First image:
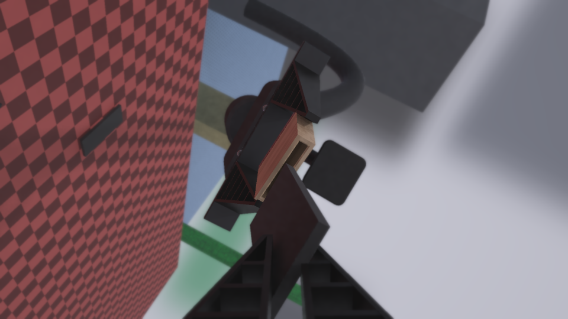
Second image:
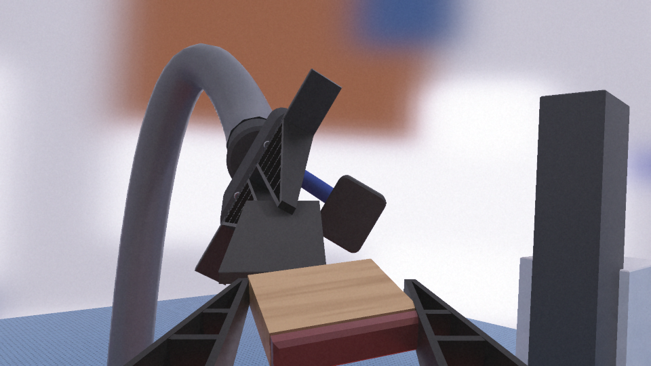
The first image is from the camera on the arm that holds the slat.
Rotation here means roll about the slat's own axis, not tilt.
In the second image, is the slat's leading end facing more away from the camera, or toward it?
toward
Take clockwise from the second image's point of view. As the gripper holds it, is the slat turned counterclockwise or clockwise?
counterclockwise
